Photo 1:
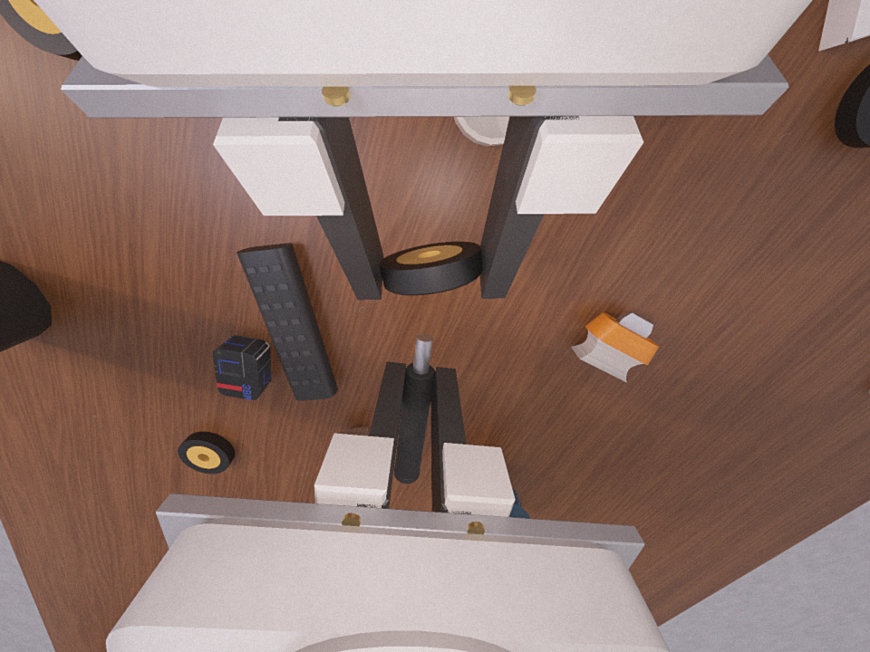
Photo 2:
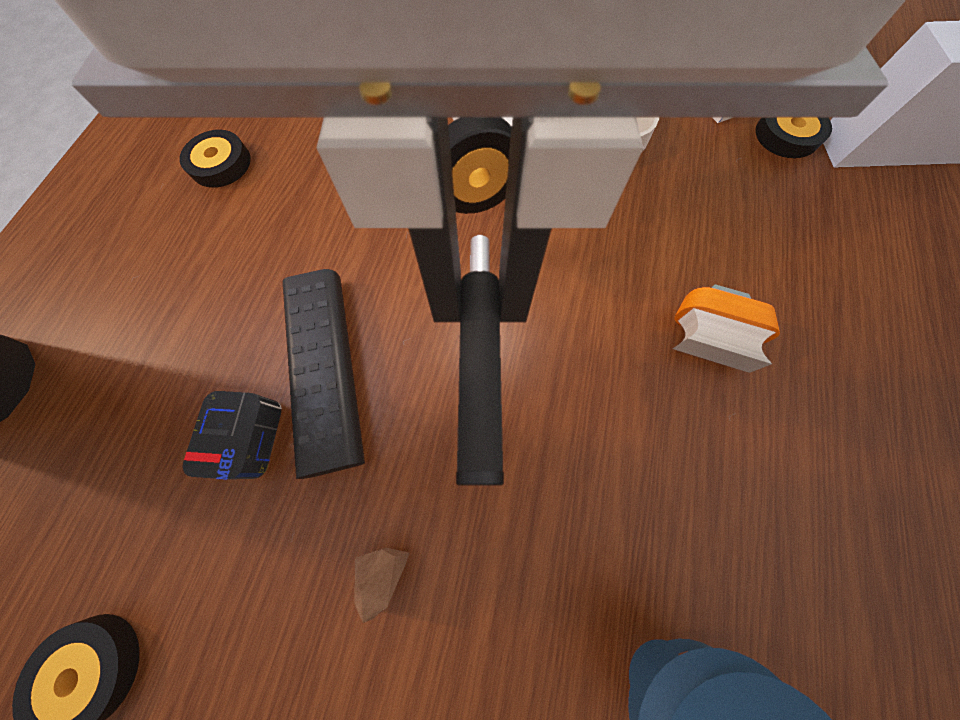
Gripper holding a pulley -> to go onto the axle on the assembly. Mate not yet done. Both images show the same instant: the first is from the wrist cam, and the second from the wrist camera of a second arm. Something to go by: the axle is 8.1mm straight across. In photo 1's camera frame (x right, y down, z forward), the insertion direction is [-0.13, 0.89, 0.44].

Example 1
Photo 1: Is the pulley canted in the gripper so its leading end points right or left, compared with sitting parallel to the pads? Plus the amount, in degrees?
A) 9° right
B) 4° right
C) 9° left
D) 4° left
A
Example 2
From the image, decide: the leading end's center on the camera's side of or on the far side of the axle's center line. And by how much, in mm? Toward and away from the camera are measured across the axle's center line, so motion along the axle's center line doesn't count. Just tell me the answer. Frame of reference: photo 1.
3.5 mm to the camera's side
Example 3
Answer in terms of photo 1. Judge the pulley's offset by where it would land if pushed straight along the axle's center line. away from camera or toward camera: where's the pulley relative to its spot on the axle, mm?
toward camera, 3.5 mm
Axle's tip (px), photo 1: [425, 337]
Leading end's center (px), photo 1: [433, 277]
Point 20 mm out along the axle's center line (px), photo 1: [430, 299]
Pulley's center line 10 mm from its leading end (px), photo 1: [429, 254]
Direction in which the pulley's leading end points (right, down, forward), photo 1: [0.16, 0.89, 0.43]
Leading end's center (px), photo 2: [479, 177]
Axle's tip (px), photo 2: [479, 241]
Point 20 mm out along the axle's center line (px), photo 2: [479, 204]
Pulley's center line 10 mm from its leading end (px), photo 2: [473, 161]
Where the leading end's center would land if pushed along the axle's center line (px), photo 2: [479, 236]
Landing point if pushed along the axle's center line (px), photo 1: [424, 341]
